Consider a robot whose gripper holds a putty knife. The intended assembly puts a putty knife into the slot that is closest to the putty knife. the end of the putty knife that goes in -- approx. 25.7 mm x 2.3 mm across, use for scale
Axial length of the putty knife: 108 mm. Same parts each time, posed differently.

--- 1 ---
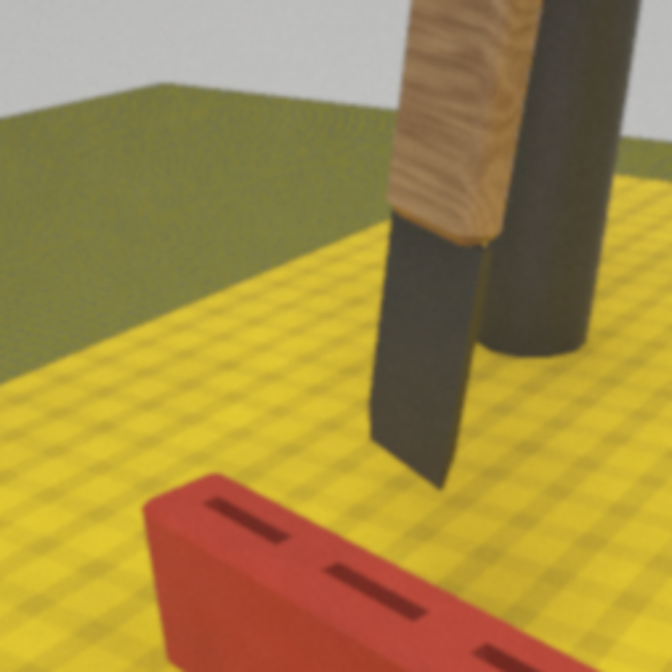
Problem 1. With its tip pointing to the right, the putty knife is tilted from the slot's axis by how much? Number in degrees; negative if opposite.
-8
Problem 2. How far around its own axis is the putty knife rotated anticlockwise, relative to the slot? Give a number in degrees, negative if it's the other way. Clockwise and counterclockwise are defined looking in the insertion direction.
-9
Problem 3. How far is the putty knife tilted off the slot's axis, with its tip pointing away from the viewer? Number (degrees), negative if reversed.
0
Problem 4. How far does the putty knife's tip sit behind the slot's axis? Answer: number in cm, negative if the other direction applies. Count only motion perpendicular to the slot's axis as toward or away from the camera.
0.01
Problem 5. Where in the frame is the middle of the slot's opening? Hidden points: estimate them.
x=374, y=590
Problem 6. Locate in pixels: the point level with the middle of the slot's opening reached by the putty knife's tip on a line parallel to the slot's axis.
x=404, y=589

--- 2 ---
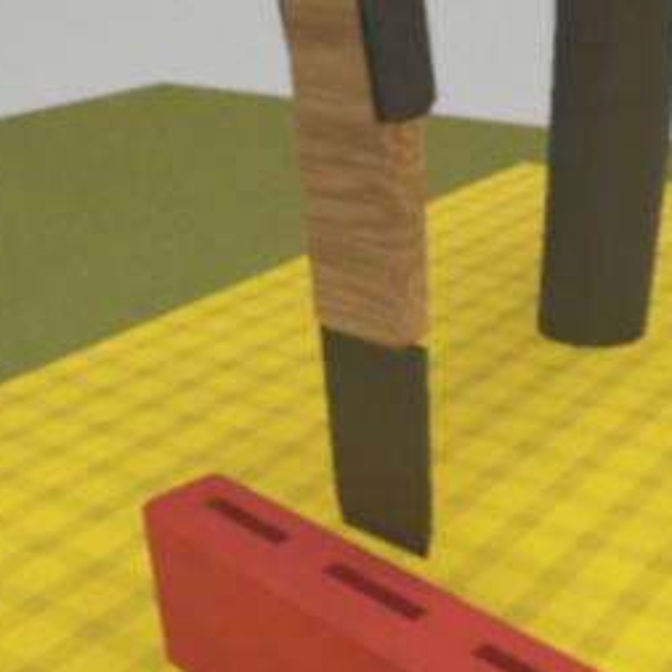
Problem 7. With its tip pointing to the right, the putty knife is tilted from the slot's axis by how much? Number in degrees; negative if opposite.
3
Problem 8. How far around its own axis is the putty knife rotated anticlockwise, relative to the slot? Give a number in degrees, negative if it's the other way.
3
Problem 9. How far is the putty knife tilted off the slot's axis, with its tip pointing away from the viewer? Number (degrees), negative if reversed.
2
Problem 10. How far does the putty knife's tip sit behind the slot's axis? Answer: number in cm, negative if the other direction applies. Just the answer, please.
0.27
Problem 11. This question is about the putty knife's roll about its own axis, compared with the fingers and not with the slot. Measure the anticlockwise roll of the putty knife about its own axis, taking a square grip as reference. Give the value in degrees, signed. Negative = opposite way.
19
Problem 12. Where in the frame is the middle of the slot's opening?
x=374, y=590
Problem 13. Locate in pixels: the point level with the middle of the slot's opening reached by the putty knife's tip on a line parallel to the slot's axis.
x=385, y=583

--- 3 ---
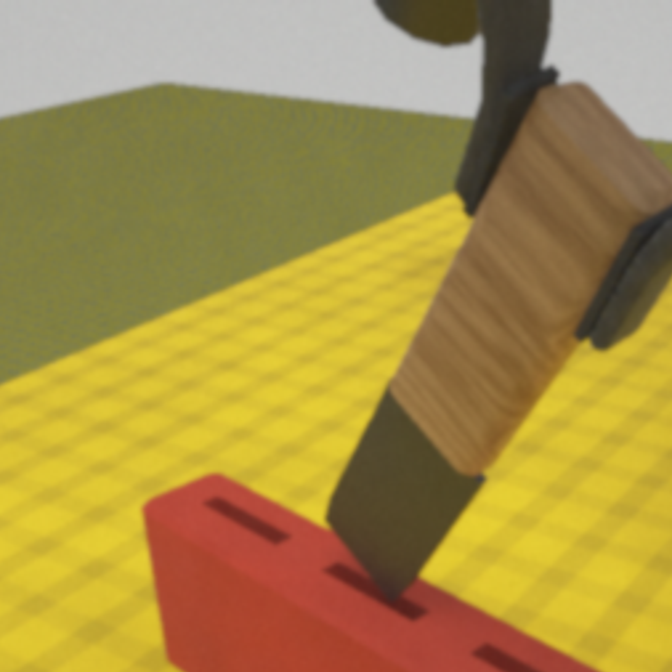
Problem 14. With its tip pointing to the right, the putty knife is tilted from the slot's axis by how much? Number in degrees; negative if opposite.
-19
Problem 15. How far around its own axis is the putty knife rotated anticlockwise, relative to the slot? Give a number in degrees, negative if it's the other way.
0
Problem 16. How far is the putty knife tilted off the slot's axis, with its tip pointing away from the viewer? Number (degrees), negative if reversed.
26
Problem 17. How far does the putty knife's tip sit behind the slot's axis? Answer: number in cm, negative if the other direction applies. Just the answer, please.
0.17
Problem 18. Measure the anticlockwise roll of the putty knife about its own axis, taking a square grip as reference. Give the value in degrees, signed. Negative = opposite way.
0
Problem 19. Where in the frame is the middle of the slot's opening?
x=374, y=590
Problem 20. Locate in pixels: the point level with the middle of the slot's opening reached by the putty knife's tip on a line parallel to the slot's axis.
x=359, y=586

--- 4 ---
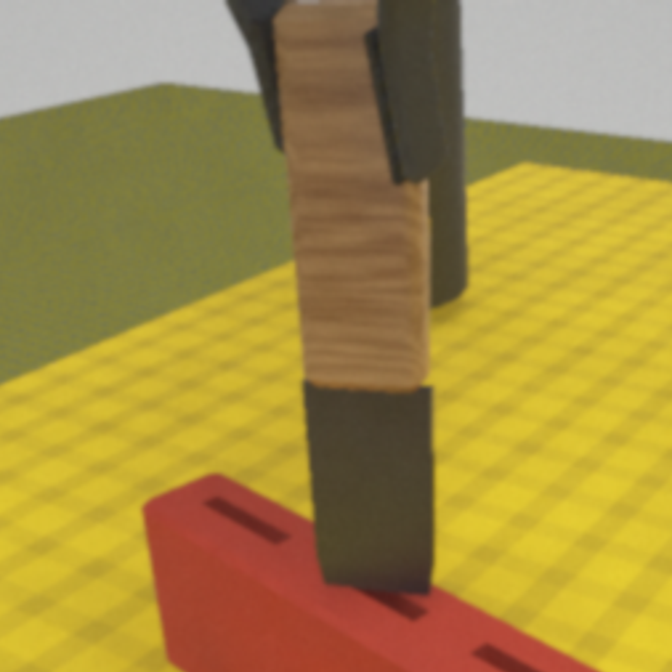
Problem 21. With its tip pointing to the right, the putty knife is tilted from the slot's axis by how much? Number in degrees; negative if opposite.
1
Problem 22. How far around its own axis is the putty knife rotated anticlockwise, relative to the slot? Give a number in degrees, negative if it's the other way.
30
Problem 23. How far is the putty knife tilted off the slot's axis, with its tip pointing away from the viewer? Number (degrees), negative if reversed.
-1
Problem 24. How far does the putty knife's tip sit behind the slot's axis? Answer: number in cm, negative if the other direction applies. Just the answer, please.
-0.23
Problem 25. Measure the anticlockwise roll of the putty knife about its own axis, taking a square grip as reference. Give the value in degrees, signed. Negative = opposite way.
29
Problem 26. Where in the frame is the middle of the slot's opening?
x=374, y=590
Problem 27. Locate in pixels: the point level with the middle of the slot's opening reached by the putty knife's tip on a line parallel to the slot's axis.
x=376, y=596

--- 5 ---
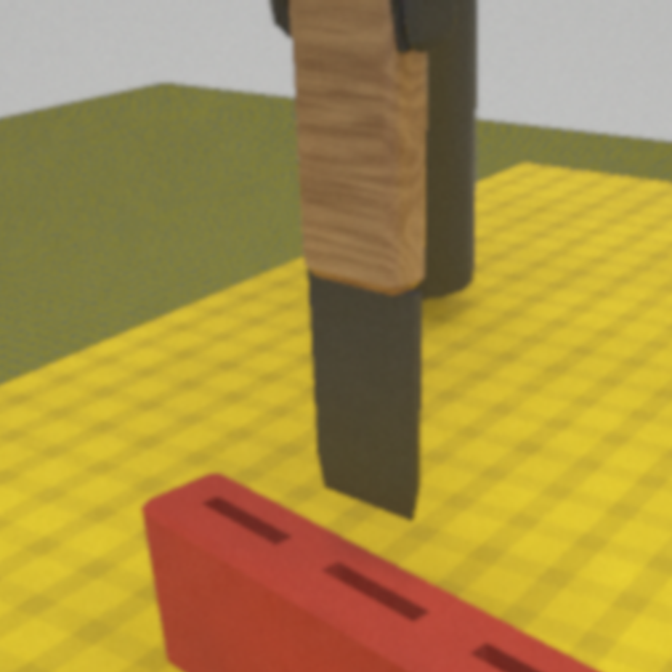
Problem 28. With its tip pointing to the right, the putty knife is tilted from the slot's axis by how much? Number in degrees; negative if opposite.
0
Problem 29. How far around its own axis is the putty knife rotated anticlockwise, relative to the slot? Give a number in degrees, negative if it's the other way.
6
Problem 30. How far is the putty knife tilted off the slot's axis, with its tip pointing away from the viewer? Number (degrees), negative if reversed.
0
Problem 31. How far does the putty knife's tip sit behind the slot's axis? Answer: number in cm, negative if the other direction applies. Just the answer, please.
0.29
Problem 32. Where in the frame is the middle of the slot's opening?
x=374, y=590
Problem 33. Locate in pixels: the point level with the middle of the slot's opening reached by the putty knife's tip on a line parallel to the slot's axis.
x=369, y=583

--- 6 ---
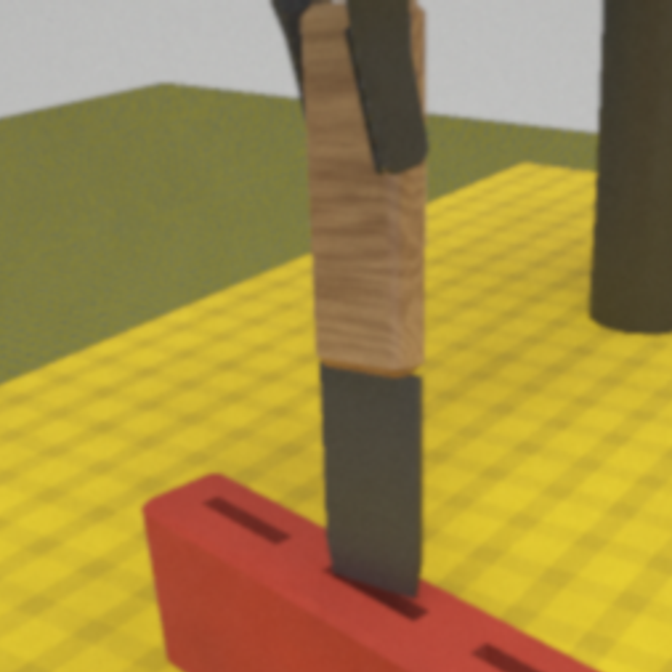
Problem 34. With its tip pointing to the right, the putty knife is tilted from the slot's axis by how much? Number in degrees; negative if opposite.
0
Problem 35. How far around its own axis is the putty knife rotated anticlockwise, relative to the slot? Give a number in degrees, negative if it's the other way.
5
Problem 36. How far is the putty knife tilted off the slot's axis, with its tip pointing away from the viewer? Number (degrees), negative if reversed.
-10
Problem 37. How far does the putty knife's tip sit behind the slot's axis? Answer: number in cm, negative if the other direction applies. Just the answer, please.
0.00
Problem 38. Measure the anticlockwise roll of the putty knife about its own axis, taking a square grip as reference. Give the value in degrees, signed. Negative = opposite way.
24
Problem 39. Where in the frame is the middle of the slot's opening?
x=374, y=590
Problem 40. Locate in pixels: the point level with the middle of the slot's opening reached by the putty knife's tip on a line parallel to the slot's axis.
x=373, y=590

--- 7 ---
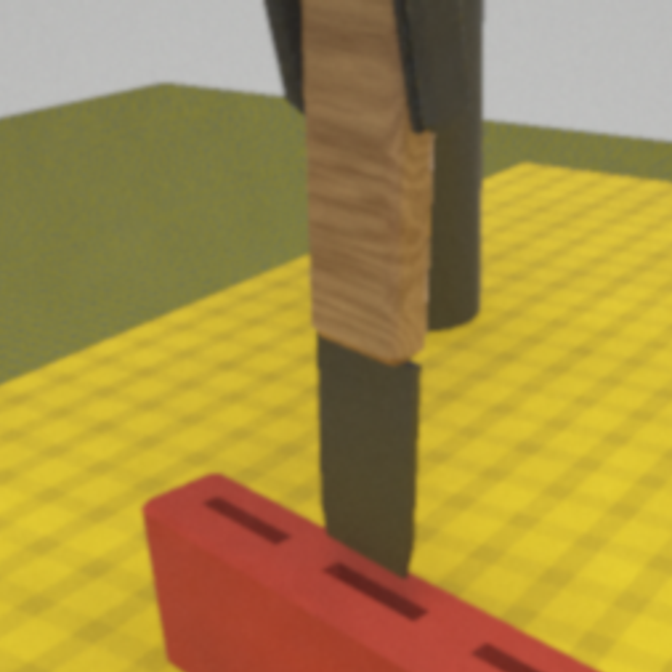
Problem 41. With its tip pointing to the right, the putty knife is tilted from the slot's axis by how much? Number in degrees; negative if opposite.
-1
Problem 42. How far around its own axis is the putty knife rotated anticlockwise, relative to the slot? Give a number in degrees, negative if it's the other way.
0
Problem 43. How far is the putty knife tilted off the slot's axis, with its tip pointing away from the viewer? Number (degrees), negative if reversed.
2
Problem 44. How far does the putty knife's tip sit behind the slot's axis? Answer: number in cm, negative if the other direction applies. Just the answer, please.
-0.17
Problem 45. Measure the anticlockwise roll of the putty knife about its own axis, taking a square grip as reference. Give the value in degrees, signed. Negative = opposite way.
0
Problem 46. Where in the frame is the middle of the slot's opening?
x=374, y=590
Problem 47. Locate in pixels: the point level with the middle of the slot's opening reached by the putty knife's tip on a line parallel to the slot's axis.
x=366, y=595

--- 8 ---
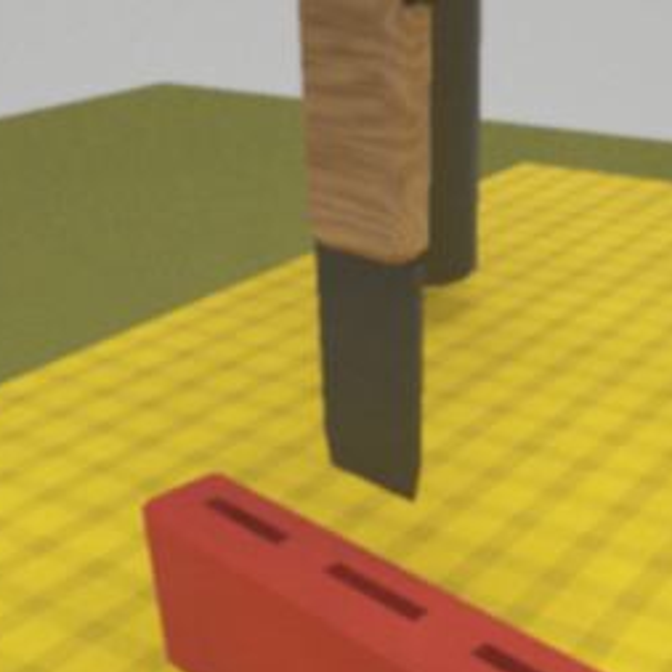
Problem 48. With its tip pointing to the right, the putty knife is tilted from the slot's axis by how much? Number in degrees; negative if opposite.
0
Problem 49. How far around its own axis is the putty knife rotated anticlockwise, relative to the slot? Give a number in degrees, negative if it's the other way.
0
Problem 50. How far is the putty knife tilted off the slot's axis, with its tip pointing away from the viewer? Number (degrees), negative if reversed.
0
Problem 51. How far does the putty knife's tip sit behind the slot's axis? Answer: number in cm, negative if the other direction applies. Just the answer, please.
0.00
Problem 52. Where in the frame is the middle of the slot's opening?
x=374, y=590
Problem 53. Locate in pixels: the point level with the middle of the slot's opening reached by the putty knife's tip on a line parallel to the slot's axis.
x=374, y=590
